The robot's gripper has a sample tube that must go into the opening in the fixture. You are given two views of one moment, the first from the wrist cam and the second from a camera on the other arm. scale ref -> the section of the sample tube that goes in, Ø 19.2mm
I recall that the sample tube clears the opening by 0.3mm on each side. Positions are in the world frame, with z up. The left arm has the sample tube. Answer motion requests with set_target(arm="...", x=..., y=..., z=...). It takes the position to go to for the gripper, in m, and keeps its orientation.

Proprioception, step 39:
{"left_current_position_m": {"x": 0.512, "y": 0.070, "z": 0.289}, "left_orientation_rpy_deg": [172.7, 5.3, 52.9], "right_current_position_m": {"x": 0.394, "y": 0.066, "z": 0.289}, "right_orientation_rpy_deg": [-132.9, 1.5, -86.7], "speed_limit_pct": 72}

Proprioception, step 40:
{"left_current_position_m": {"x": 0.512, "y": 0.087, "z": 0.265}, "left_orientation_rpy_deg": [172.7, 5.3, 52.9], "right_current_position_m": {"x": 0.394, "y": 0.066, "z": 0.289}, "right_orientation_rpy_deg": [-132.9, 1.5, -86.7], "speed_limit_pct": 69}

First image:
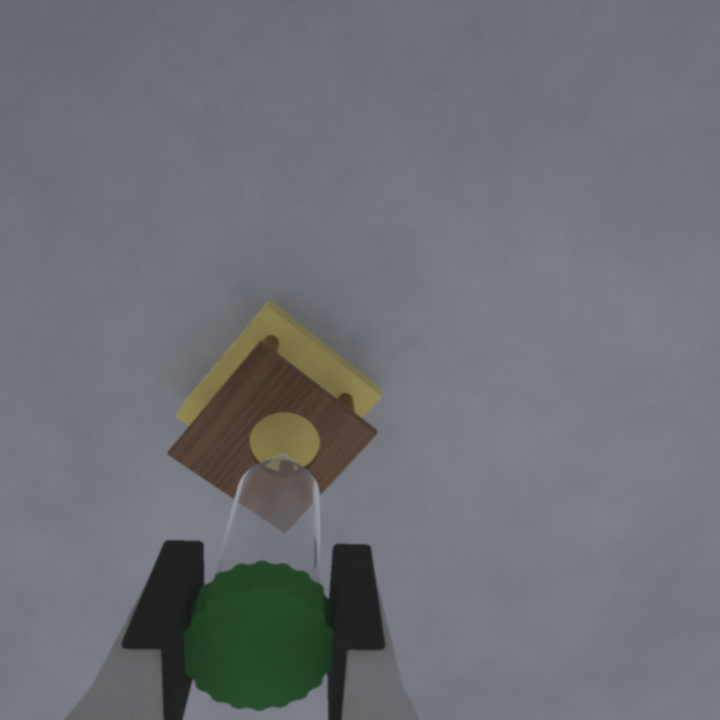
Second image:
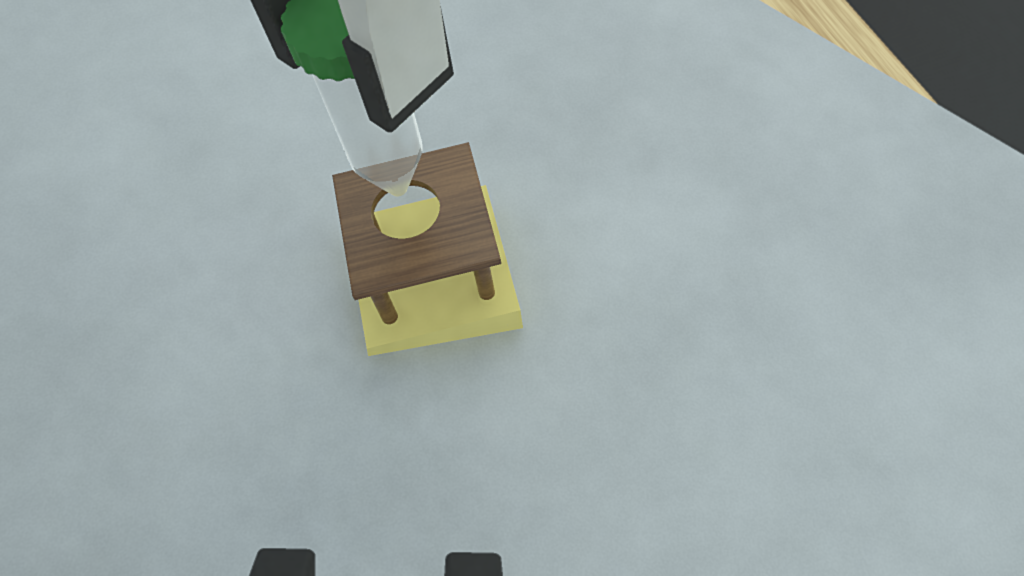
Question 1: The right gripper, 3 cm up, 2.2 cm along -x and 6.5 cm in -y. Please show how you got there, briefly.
Now at {"x": 0.394, "y": 0.066, "z": 0.289}
Move by {"x": -0.022, "y": -0.065, "z": 0.030}
x: 0.394 - 0.022 = 0.372
y: 0.066 - 0.065 = 0.001
z: 0.289 + 0.030 = 0.319
=> set_target(arm="right", x=0.372, y=0.001, z=0.319)
